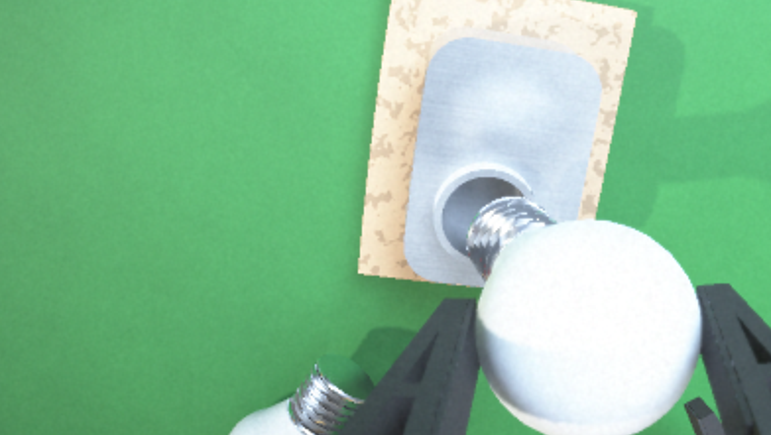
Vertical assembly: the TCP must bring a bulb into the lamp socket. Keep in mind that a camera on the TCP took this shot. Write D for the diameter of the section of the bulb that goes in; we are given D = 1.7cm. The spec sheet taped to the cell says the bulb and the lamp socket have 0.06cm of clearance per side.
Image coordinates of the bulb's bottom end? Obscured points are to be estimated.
(508, 237)

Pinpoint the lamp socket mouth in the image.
(486, 219)

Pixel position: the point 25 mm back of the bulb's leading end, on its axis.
(557, 296)

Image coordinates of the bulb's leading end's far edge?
(517, 272)

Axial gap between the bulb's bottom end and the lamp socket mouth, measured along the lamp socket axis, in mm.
12.9 mm

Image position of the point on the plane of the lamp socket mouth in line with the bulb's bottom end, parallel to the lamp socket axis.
(501, 212)

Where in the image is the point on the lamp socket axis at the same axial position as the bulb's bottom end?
(492, 244)

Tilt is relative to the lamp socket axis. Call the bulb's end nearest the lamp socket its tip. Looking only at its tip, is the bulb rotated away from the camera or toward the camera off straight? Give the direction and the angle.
Toward the camera, 3°

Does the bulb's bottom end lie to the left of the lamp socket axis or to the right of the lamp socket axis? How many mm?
3.3 mm right

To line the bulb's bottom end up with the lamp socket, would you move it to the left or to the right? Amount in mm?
3.3 mm left

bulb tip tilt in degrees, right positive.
-11

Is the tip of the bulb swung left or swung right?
It's swung left.

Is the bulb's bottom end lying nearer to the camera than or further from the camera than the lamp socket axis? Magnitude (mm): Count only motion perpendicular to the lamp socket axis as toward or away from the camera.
0.6 mm nearer
